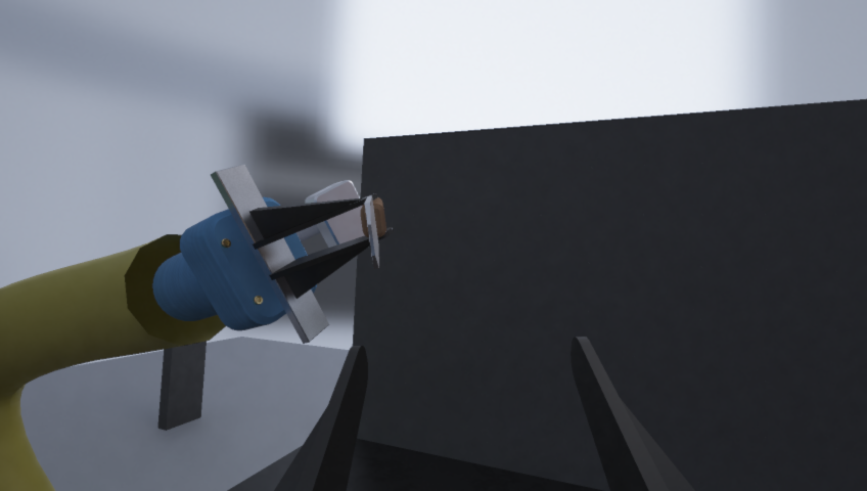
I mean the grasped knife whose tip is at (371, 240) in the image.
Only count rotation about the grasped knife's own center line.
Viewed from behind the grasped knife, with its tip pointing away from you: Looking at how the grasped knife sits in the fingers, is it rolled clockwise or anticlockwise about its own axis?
anticlockwise
